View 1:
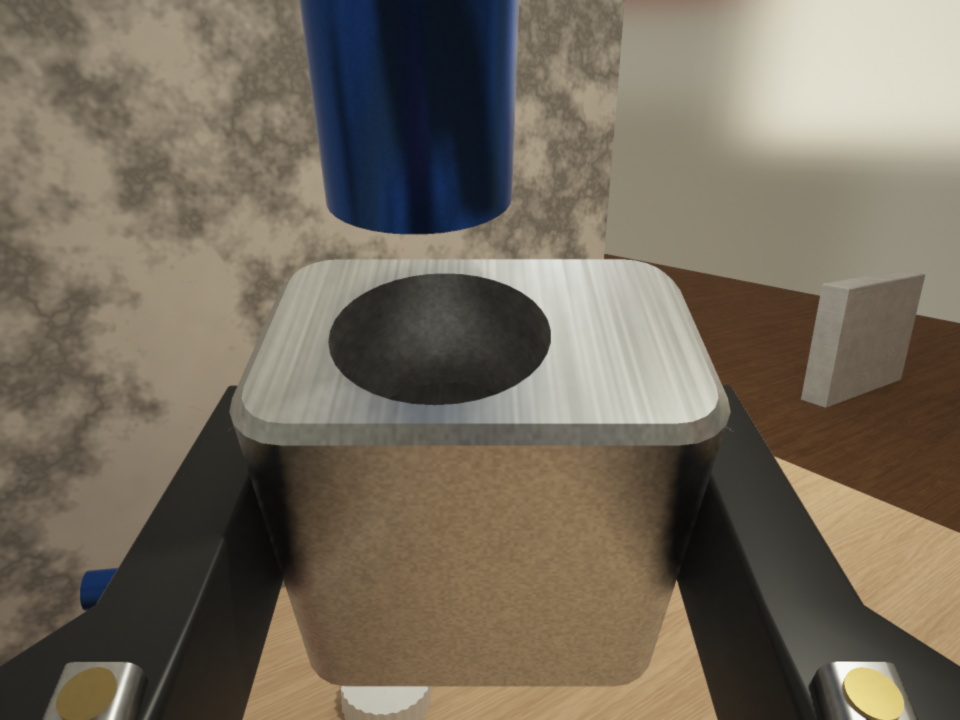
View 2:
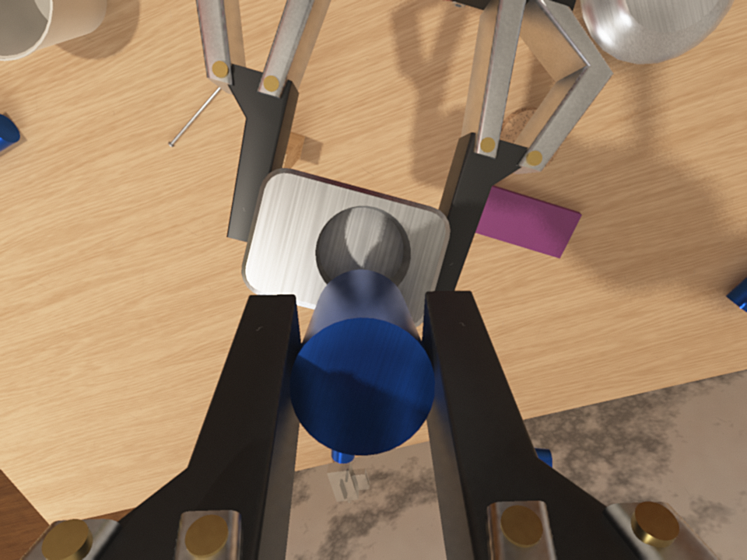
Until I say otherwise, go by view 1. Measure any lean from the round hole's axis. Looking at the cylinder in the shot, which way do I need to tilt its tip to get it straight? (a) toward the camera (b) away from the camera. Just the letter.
b
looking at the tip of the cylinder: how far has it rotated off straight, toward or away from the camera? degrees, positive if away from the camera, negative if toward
-3.4°
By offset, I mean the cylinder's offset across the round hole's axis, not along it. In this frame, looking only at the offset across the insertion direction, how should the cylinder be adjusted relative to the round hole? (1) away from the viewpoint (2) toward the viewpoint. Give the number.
2
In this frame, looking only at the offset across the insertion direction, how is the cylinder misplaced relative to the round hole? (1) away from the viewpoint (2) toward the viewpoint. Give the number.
1
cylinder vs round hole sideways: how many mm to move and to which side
2 mm, right
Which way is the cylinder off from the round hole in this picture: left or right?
left
